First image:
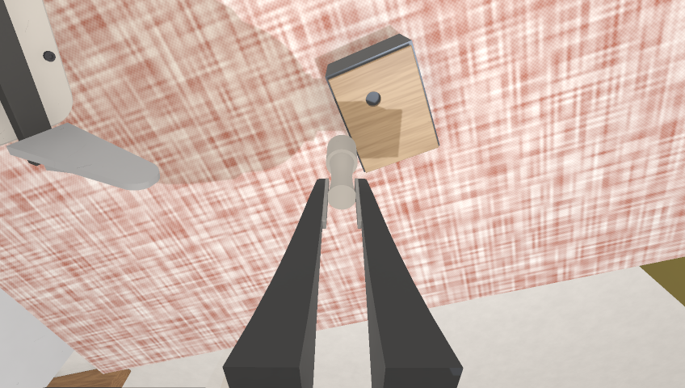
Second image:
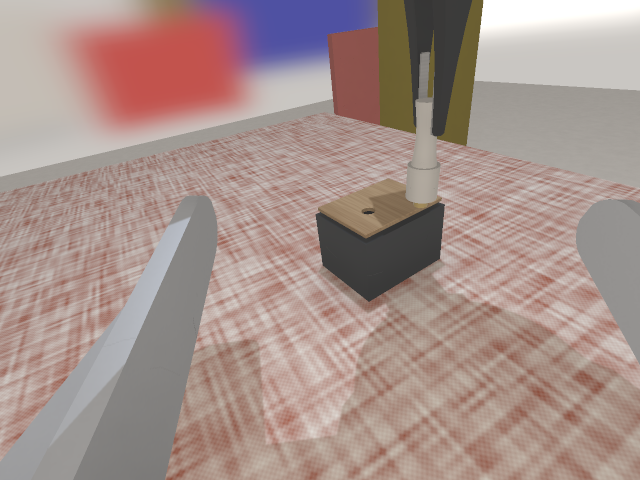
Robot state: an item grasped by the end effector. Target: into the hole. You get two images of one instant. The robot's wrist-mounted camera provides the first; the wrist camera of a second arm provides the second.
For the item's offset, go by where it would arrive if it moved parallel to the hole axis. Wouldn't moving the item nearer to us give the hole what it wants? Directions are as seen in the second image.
No
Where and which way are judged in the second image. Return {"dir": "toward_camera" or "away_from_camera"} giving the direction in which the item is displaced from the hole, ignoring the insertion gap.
{"dir": "toward_camera"}
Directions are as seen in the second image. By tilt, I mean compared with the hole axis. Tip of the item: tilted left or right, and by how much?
Left by 2°
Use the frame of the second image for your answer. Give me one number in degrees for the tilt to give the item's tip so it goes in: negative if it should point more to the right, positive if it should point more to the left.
-2°
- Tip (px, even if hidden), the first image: (341, 144)
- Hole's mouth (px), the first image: (373, 99)
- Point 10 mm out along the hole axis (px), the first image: (375, 104)
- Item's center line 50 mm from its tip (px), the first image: (341, 191)
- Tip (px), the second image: (420, 205)
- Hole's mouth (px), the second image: (368, 210)
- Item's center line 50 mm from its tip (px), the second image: (428, 110)
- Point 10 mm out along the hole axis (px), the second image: (367, 195)
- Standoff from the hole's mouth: 6.6 mm
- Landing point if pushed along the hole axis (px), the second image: (419, 215)
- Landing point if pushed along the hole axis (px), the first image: (341, 140)
